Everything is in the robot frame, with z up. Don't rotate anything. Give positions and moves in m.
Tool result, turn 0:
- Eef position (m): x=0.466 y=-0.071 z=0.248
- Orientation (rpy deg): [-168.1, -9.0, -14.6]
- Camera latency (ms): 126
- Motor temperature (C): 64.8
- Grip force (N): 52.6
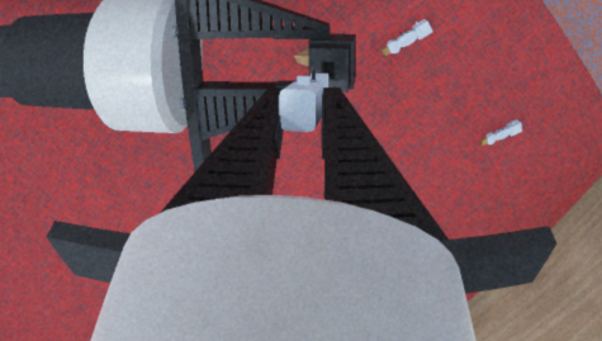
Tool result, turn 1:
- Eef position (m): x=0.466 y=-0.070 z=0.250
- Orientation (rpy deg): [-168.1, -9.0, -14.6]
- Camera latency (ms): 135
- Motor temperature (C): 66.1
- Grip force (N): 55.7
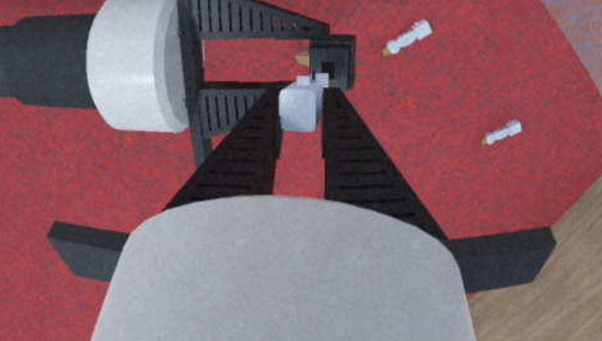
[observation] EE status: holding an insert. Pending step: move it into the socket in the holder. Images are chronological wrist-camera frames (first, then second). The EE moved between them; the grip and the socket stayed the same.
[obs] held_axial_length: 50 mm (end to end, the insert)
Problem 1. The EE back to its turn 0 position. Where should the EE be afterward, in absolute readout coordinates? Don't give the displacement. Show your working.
Now at x=0.466 y=-0.070 z=0.250
Move by x=0.000 y=-0.001 z=-0.002
x: 0.466 + 0.000 = 0.466
y: -0.070 - 0.001 = -0.071
z: 0.250 - 0.002 = 0.248
=> x=0.466 y=-0.071 z=0.248

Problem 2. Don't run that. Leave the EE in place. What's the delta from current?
x=0.000 y=0.000 z=0.000
